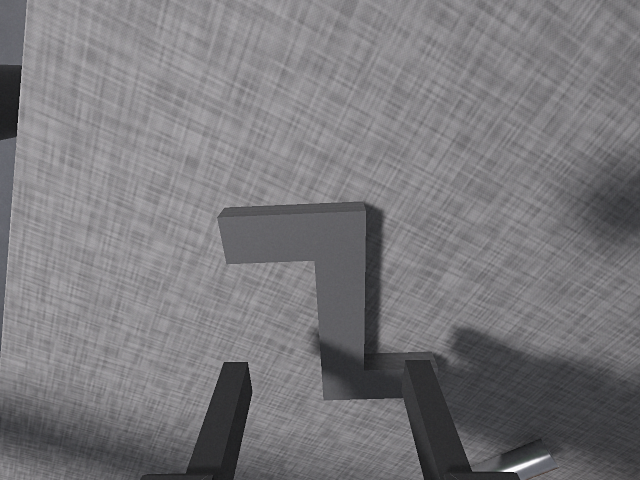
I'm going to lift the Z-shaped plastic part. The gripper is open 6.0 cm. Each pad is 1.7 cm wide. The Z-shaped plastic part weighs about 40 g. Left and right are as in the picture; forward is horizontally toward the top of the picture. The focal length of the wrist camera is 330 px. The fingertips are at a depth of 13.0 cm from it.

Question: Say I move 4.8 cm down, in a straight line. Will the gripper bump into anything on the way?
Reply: Yes.
